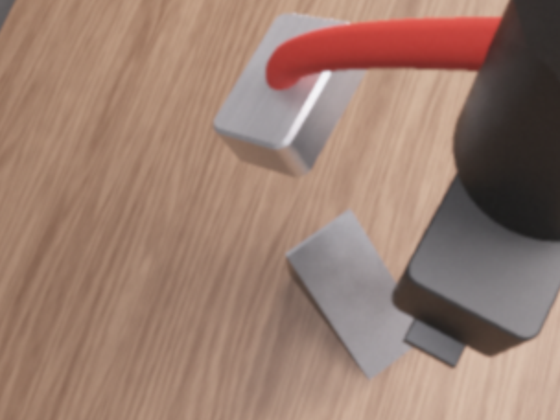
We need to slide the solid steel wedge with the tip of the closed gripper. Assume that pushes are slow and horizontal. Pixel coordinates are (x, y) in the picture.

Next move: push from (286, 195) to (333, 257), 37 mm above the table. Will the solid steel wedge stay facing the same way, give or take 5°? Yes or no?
Yes
